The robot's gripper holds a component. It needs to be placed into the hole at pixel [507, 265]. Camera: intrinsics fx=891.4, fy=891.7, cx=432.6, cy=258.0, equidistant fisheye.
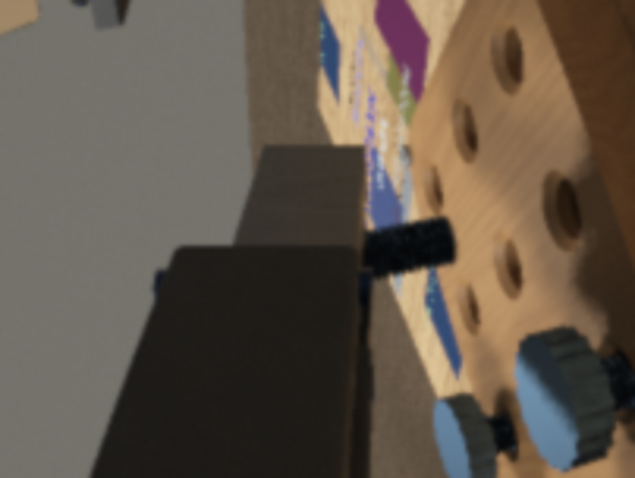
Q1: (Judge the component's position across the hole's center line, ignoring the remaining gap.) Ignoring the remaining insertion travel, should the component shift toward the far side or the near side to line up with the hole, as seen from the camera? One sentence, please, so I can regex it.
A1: It should shift toward the far side.

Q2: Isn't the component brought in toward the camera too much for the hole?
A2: Yes

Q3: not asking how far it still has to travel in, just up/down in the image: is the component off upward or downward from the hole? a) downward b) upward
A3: b

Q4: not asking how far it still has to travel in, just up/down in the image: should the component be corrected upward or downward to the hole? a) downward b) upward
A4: a
